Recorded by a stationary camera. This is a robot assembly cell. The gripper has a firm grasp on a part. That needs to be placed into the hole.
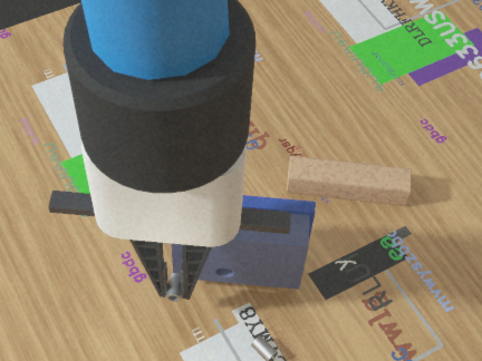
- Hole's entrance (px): (224, 272)
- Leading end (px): (176, 276)
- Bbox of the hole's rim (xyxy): [216, 268, 233, 276]
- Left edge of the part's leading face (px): (169, 275)
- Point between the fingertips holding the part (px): (175, 293)
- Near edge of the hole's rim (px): (225, 268)
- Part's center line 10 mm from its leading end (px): (174, 291)
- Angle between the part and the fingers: 90°
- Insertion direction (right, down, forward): [0.08, -0.83, 0.55]
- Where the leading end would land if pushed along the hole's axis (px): (178, 265)
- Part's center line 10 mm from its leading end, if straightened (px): (174, 291)
